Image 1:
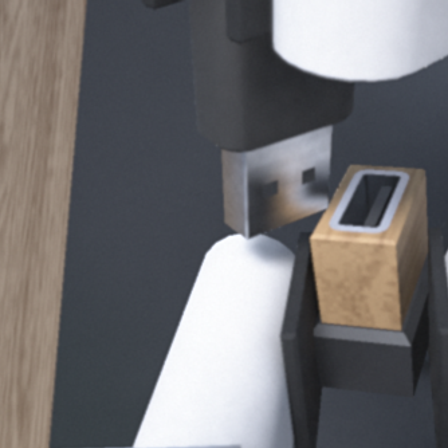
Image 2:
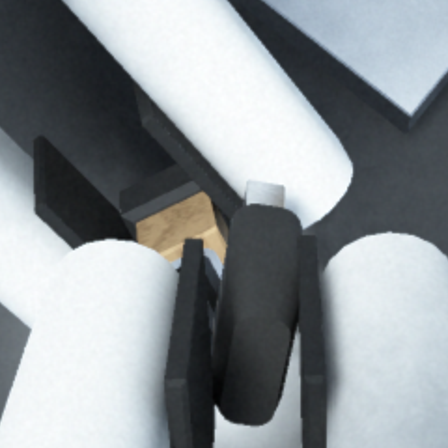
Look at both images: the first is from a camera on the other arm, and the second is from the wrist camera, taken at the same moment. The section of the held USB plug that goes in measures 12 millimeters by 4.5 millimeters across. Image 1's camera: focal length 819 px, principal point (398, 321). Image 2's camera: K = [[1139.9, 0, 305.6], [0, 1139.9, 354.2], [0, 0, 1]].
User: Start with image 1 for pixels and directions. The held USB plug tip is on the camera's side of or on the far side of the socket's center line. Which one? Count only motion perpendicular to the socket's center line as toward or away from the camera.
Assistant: camera's side

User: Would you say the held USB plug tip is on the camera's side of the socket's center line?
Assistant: yes

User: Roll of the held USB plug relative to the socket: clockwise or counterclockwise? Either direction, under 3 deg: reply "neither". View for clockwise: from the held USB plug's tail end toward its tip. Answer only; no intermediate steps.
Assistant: clockwise

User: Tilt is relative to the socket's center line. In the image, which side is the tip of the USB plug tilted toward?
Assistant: Left

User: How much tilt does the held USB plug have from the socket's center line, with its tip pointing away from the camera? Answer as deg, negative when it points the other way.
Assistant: 2

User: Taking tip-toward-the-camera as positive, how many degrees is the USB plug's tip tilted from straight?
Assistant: -2 degrees

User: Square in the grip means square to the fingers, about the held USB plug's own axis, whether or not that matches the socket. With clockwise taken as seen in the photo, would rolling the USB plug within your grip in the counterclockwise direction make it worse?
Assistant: No
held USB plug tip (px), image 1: (277, 216)
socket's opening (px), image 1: (370, 199)
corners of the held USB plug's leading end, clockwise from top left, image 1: (223, 223), (305, 192), (329, 208), (246, 241)
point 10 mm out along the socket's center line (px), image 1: (364, 124)
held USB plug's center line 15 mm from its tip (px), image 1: (278, 97)
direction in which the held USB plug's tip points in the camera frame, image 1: [-0.10, 0.76, 0.64]
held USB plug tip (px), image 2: (257, 227)
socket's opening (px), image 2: (210, 305)
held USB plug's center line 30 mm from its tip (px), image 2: (254, 367)
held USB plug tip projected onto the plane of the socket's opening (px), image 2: (256, 223)
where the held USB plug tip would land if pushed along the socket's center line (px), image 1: (279, 224)

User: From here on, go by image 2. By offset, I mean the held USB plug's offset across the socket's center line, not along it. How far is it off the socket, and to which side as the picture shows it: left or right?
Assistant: 7.8 mm to the right

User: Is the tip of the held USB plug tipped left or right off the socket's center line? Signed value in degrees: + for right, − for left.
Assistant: 8

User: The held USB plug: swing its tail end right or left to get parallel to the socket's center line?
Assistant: right
